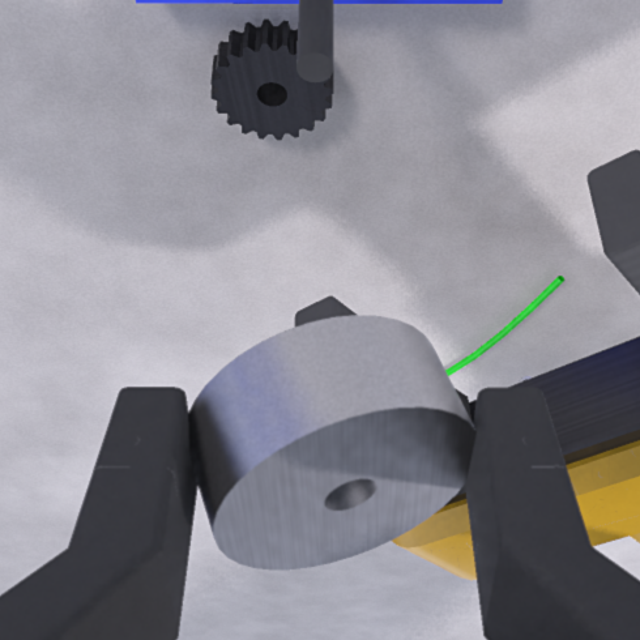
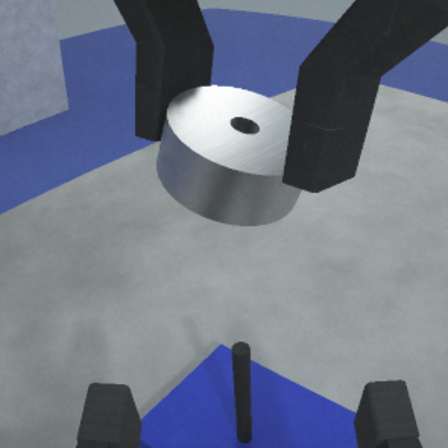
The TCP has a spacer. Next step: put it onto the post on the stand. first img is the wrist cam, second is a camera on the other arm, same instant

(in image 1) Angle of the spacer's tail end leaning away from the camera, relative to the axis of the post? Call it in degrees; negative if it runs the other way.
-3
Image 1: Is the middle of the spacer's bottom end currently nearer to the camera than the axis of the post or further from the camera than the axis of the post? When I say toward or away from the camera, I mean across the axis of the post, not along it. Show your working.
Image 1: leading end at [313, 403], post at [315, 67]
Image 2: leading end at [228, 175], post at [240, 348]
Let g be the gap along the axis, d the offset away from image 1's camera, and s the offset to the right in image 1
s ≈ 0.7 mm
In image 1 it looks 45.3 mm out along the axis: 0.63 g + 0.78 d = 45.3
In image 2 it looks 43.2 mm out along the axis: 0.68 g - 0.56 d - 0.48 s = 43.2
Solving: g = 67.2 mm, d = 3.8 mm
Final answer: Further
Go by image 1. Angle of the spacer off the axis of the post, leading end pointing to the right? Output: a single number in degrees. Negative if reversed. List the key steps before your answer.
Leading end at [313, 403]
10 mm back along its center line: [337, 461]
If it were straight, that would be at [313, 466]
The difference has a component of 24.3 px to the right
At about 7.45 px/mm, that's 24.3 / 7.45 = 3.3 mm
Its tail end leans asin(3.3 / 10) = 19° that way, so its leading end points to the left
Final answer: -19
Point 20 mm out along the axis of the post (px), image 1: [313, 147]
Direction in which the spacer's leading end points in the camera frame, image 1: [-0.34, -0.75, 0.56]
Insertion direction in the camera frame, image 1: [-0.02, -0.82, 0.58]
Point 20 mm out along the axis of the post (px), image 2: [239, 305]
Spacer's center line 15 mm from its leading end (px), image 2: [244, 126]
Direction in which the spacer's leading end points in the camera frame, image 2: [-0.30, 0.68, 0.67]
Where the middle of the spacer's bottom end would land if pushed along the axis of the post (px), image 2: [235, 355]
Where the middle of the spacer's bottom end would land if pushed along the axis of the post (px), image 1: [318, 84]
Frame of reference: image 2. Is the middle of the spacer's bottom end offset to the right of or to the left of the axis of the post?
Left
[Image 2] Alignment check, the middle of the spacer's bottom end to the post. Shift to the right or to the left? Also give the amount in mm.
Right, 1.8 mm
